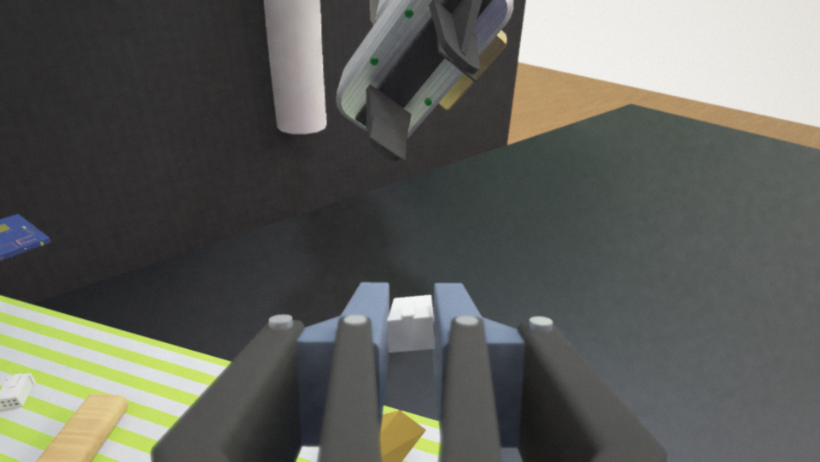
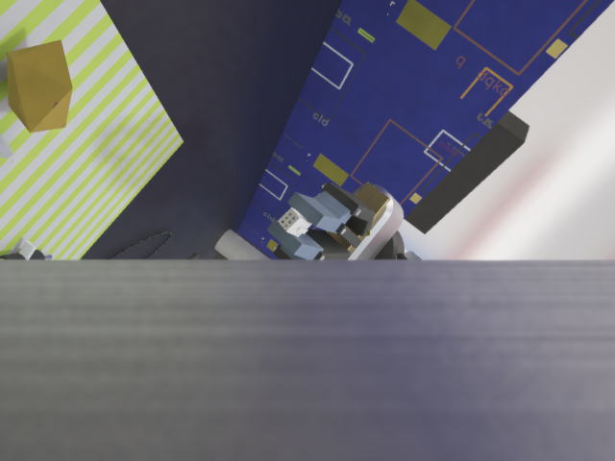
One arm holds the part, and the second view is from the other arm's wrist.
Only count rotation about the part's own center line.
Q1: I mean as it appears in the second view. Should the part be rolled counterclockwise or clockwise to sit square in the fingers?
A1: counterclockwise
